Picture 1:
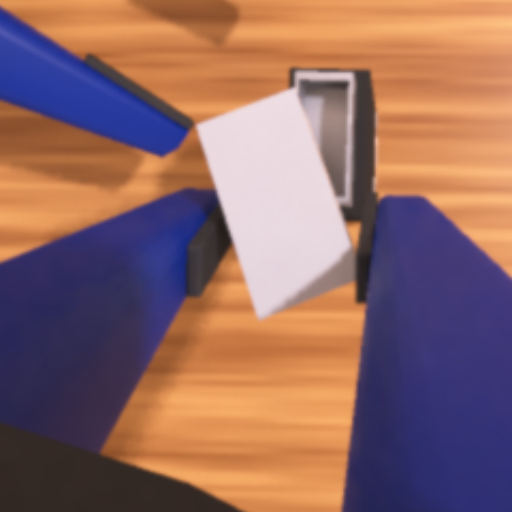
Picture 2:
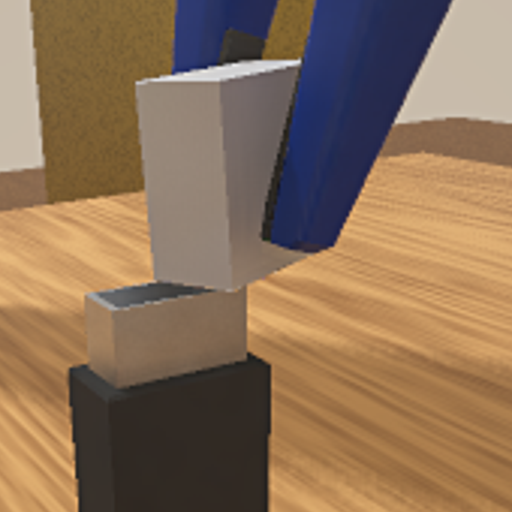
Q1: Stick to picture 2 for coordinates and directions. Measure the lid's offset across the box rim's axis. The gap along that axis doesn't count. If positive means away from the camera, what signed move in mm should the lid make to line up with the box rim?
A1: -2.5 mm

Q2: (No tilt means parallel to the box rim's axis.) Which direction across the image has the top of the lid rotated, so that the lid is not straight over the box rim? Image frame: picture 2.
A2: Left

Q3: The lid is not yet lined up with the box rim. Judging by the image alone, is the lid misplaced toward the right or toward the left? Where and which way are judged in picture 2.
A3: Toward the right

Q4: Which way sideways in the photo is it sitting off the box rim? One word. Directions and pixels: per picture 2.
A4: right
